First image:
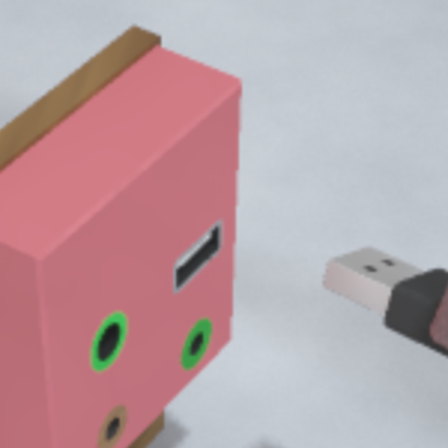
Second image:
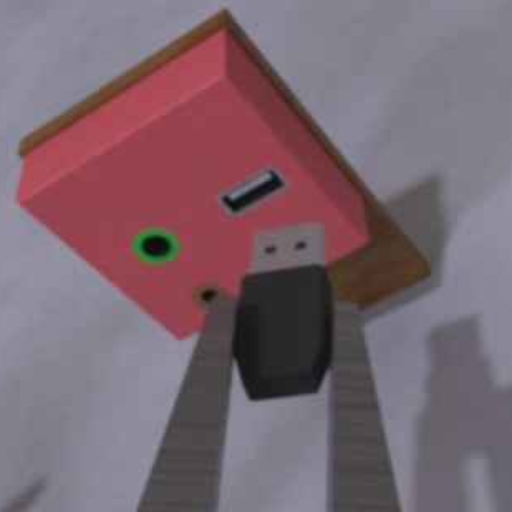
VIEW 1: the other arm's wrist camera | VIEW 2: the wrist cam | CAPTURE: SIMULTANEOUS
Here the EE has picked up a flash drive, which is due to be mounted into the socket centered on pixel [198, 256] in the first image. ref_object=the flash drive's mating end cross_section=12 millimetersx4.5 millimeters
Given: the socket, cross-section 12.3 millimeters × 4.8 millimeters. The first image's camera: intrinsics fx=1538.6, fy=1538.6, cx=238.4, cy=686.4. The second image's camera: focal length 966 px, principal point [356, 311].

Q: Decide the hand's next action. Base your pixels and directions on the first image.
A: Swing the flash drive's tail end 6 deg away from the camera, pivoting on its leading end. Twist it 20 deg counterclockwise, as seen from its tail end. Shift the flash drive 7.6 mm down in the image and 5.1 mm toward the camera. Then guide it straight in.
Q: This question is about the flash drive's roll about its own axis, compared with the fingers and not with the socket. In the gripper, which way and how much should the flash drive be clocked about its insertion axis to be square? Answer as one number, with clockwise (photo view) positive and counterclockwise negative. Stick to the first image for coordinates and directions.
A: 17°
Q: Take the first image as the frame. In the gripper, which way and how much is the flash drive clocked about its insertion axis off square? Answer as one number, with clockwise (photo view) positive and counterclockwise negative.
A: -17°
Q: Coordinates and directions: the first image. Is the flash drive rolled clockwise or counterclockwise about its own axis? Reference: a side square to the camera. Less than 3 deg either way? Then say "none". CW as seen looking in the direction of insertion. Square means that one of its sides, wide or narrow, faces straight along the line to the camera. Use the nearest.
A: counterclockwise
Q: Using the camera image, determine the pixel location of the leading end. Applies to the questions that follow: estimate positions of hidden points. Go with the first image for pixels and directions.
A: [345, 265]
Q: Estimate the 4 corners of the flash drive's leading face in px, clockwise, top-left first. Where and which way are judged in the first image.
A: [328, 258], [369, 244], [361, 272], [320, 286]
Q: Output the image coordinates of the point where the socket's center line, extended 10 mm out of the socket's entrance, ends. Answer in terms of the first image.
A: [252, 280]
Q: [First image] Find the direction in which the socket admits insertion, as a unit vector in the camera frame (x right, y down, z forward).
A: [-0.84, -0.45, 0.29]
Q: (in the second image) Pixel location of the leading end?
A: [290, 235]
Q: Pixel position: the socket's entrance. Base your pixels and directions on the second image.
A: [252, 191]
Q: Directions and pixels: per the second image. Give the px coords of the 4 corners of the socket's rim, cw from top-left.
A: [219, 198], [271, 168], [285, 184], [234, 213]
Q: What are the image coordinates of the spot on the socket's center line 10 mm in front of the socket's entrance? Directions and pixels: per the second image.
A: [254, 224]
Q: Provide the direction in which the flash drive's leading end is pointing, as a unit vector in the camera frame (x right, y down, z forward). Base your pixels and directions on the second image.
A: [0.00, -0.72, 0.70]
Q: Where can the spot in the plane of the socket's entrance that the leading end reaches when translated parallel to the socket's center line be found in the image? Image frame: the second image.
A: [284, 162]
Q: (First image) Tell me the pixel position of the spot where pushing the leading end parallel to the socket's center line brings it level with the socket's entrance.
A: [229, 215]
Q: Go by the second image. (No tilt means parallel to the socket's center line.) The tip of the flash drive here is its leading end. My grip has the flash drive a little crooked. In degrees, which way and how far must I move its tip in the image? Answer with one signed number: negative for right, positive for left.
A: 6°
